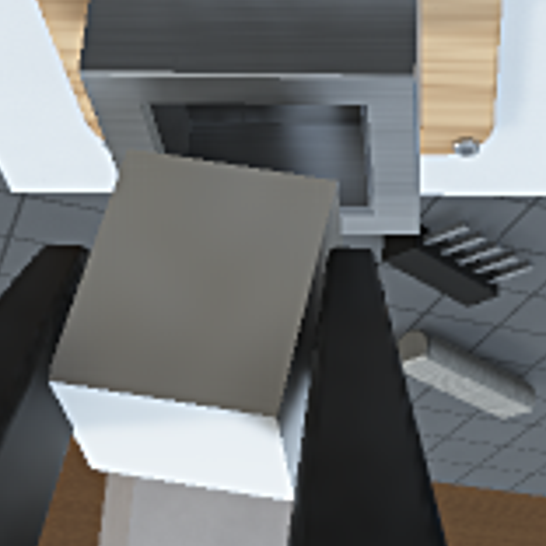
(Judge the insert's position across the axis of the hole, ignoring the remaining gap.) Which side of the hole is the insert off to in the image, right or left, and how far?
Left, 2.5 mm

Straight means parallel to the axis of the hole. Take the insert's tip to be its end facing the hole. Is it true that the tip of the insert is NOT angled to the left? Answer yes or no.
yes

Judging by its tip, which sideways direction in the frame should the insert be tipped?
Left
